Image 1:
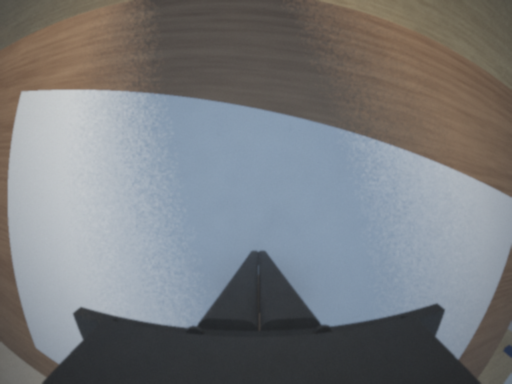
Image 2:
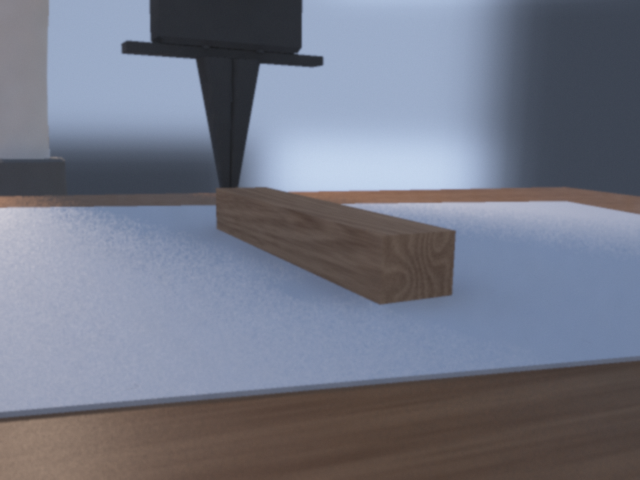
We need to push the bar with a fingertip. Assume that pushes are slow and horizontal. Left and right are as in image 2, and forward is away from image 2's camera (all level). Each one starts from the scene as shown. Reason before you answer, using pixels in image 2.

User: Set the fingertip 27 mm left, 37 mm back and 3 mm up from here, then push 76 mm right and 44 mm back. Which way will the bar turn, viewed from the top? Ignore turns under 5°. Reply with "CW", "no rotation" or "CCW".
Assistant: Center of mass: (306, 229)
Path: (172, 196) to (303, 209)
Looking along the push, its line passes 14 mm left of the center of mass.
Pushing on the left turns it clockwise.
Answer: CW

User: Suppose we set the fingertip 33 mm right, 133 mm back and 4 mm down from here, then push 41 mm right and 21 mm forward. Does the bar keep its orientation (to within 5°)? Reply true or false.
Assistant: Center of mass: (306, 229)
Path: (260, 240) to (354, 233)
Looking along the push, its line passes 21 mm right of the center of mass.
Pushing on the right turns it counterclockwise.
Answer: false

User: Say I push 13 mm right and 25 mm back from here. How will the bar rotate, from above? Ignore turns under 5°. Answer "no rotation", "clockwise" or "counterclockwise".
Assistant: Center of mass: (306, 229)
Path: (229, 195) to (244, 200)
The line of the push goes through the center of mass.
That leaves almost no lever to turn it.
Answer: no rotation

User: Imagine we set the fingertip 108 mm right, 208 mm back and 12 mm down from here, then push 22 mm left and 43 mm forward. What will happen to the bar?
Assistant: Center of mass: (306, 229)
Path: (482, 312) to (394, 278)
The line of the push goes through the center of mass.
That leaves almost no lever to turn it.
Answer: It slides along with almost no turn.

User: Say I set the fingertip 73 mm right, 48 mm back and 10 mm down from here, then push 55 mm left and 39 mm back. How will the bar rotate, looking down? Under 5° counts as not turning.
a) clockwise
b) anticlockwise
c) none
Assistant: Center of mass: (306, 229)
Path: (346, 225) to (240, 234)
Looking along the push, its line passes 30 mm right of the center of mass.
Pushing on the right turns it counterclockwise.
Answer: b

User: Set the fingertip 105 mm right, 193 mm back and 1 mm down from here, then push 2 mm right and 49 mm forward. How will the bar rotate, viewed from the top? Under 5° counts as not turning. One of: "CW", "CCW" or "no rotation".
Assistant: Center of mass: (306, 229)
Path: (463, 265) to (441, 240)
Looking along the push, its line passes 57 mm right of the center of mass.
Pushing on the right turns it counterclockwise.
Answer: CCW
